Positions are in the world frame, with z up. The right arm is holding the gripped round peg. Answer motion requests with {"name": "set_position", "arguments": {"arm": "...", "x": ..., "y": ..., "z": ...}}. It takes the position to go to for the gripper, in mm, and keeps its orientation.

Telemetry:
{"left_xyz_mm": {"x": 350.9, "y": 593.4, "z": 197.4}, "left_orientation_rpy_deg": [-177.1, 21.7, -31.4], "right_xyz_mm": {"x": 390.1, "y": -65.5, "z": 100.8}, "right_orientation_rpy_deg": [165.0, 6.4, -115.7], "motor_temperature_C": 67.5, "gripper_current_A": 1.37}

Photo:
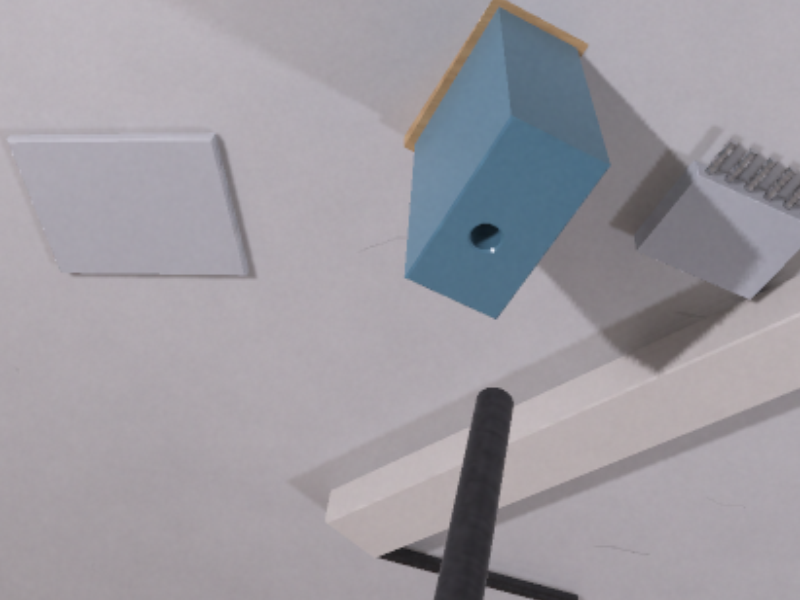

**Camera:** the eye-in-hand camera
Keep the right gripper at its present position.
{"name": "set_position", "arguments": {"arm": "right", "x": 390.1, "y": -65.5, "z": 100.8}}
